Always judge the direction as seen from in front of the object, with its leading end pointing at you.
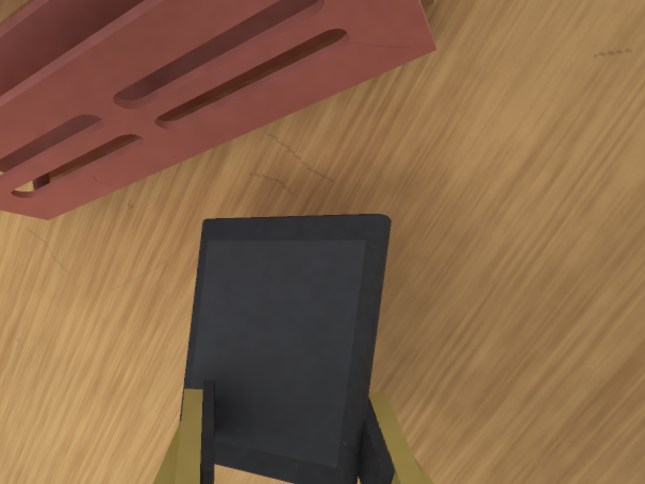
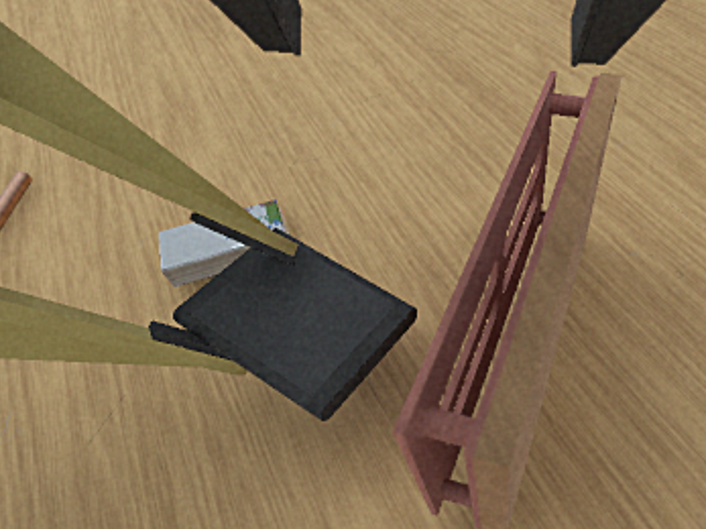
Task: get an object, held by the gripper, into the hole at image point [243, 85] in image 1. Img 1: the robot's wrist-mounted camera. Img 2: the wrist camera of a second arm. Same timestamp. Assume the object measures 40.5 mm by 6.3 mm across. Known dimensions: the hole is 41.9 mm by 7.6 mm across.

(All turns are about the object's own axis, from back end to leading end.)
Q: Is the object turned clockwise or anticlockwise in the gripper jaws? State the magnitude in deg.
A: Clockwise, 31 degrees
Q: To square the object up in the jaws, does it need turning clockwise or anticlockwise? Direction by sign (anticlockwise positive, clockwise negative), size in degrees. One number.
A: 31
